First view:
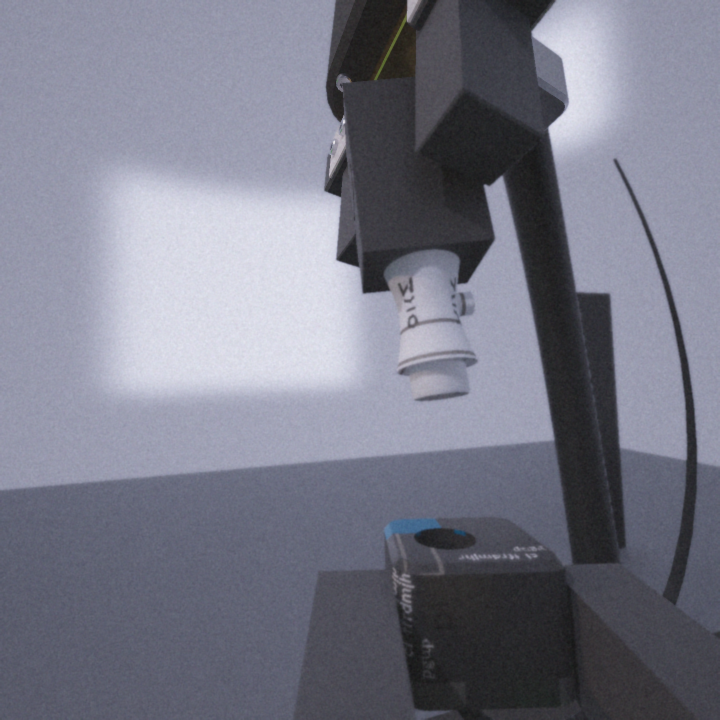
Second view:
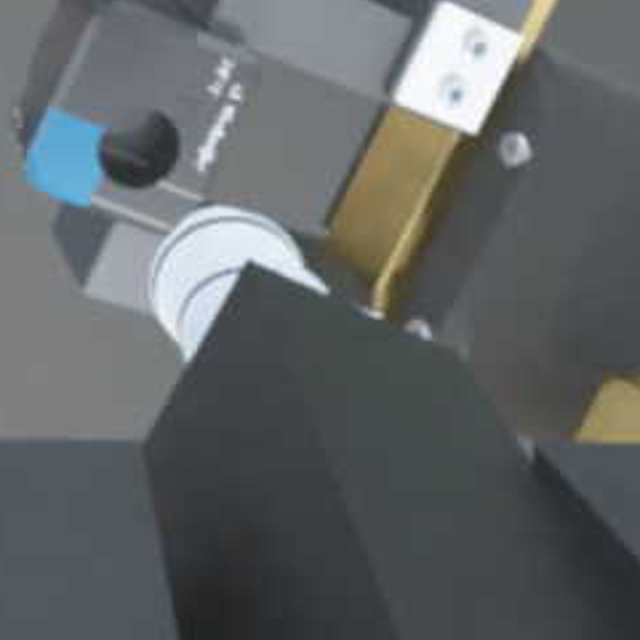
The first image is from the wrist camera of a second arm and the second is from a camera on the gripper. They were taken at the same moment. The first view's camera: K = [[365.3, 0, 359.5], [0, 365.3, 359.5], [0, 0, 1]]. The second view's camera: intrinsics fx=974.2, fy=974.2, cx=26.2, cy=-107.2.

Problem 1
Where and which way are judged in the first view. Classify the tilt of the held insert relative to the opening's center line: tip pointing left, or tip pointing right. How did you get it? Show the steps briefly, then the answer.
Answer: Tip at (441, 396)
50 mm back along its center line: (408, 189)
If it were straight, that would be at (430, 172)
The difference has a component of 23.6 px left
At about 4.42 px/mm, that's 23.6 / 4.42 = 5.3 mm
Its rear end leans asin(5.3 / 50) = 6° that way, so its tip points right
Answer: right

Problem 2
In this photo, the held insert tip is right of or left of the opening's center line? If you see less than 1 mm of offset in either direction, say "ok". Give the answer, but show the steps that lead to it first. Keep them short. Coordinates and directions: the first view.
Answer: Tip at (441, 396), opening at (444, 538)
Gap along the axis ≈ 28.3 mm
Pushed straight in, it lands at (448, 541)
Its miss has a component of 3.4 px right
Scale that way ≈ 5.16 px/mm
Offset = 3.4 / 5.16 = 0.7 mm
Answer: ok

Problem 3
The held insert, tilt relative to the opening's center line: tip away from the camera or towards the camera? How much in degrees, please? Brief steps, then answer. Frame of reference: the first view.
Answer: If it were straight, the held insert would be seen about 91° from end-on
It's seen about 96° from end-on
Its rear end leans 96 - 91 = 5° away from the camera, so its tip points towards the camera
Answer: towards, 5°

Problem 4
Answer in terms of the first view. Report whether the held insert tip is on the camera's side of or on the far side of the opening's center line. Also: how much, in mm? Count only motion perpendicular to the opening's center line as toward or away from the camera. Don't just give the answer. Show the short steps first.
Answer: The first view: tip at (441, 396), opening at (444, 538)
The second view: tip at (216, 252), opening at (139, 148)
Let g be the gap along the axis, d the offset away from the first view's camera, and s the offset to the right in the first view
s ≈ 0.7 mm
In the first view it looks 26.2 mm out along the axis: 0.95 g + 0.32 d = 26.2
In the second view it looks 14.3 mm out along the axis: 0.45 g - 0.83 d - 0.33 s = 14.3
Solving: g = 28.3 mm, d = -2.2 mm
Answer: camera's side, 2.2 mm
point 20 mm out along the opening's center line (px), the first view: (440, 437)
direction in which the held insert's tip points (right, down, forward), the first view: [0.10, 0.97, -0.23]
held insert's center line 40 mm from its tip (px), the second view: (316, 539)
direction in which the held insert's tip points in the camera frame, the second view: [0.00, -0.18, 0.98]
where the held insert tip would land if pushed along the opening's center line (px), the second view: (152, 152)

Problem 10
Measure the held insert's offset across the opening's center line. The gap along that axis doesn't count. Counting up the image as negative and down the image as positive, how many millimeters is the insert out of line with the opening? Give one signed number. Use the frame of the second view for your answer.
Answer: +0.7 mm

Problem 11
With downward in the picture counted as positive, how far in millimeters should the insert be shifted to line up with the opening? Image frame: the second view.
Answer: -0.7 mm
